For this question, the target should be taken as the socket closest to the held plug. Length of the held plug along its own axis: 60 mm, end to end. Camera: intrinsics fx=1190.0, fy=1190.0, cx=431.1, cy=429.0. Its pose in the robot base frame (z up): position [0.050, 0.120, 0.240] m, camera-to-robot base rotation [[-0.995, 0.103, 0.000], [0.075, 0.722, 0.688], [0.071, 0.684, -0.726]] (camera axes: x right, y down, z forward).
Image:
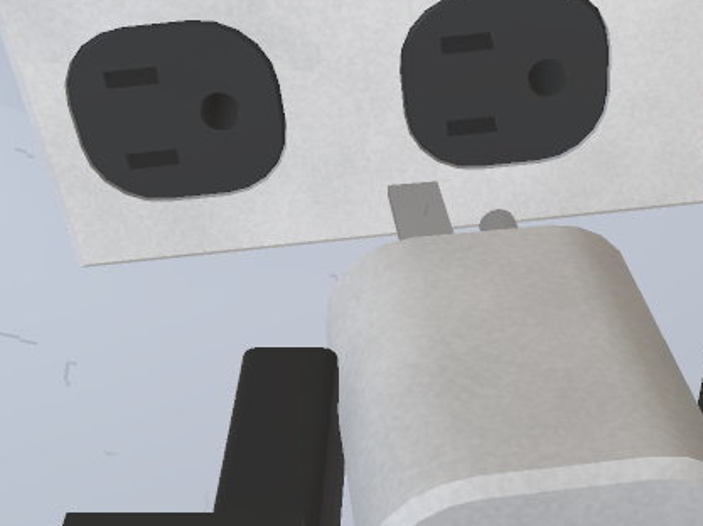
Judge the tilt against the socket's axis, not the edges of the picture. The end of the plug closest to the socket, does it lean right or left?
It leans left.

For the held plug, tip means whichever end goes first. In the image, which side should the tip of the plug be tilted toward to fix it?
Right

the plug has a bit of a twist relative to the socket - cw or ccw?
cw

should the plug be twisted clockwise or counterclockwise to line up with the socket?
counterclockwise

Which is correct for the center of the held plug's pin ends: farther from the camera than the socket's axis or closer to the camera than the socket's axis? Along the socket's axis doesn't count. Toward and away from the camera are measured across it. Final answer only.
farther

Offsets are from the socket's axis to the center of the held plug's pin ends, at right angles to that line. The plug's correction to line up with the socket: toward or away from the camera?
Toward

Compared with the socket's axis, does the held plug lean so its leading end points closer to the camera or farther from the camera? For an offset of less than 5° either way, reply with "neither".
neither

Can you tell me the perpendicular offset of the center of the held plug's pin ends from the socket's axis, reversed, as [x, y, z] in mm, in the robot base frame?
[-10.1, -6.8, 0.0]

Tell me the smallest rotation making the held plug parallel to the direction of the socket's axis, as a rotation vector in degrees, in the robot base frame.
[-2, 5, 0]

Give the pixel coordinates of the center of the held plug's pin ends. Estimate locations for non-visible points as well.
(452,227)

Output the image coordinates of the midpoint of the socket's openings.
(506,82)

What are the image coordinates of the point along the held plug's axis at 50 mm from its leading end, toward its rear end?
(537,491)

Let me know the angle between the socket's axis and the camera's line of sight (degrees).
28°

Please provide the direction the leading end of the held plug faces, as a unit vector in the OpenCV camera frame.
[-0.15, -0.65, 0.75]

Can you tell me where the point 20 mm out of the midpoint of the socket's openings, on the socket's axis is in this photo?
(524,155)

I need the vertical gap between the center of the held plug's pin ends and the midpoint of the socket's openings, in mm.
24.3 mm

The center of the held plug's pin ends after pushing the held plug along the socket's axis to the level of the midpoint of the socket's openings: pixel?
(437,132)

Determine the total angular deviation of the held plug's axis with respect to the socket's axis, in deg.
5°
